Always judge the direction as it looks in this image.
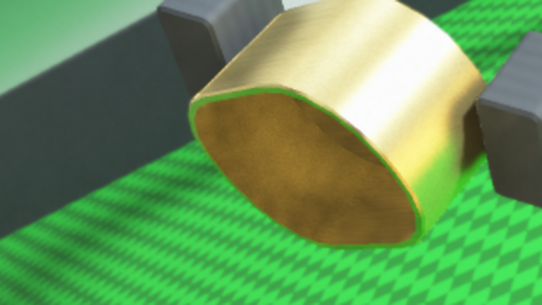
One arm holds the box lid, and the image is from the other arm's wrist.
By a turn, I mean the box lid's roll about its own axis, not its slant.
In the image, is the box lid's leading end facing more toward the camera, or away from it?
toward
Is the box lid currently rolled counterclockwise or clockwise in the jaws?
counterclockwise
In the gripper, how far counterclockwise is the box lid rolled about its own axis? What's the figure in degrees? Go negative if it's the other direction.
32
